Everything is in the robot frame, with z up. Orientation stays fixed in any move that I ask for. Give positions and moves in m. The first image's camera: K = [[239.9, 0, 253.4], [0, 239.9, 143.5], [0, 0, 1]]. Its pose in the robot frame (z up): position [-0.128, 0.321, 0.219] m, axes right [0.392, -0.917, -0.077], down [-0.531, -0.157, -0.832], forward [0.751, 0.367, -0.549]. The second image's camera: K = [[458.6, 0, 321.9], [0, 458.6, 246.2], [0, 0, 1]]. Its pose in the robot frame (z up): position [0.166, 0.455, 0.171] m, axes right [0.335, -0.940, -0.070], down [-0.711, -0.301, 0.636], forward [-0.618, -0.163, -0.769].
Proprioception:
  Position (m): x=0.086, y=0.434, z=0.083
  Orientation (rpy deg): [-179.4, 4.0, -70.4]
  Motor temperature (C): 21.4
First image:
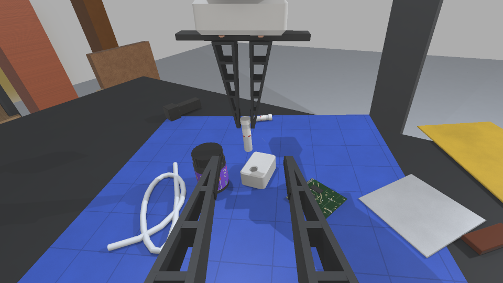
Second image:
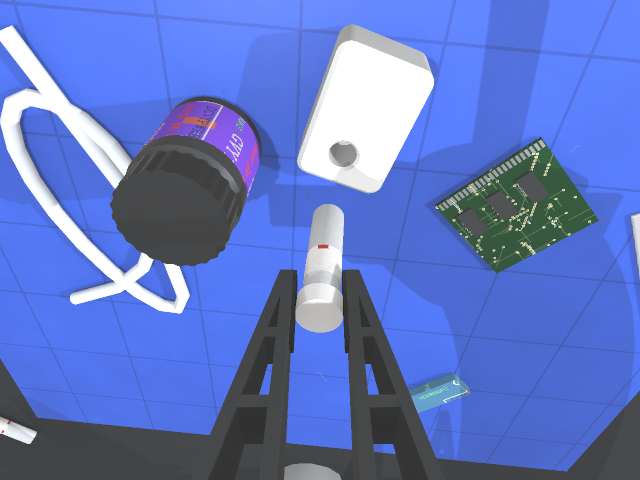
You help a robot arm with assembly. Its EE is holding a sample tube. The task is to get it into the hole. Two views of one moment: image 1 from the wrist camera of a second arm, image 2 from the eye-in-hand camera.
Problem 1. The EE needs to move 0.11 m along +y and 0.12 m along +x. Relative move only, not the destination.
x=0.120, y=0.110, z=0.000
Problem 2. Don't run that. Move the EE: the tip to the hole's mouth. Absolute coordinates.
x=0.090, y=0.432, z=0.051
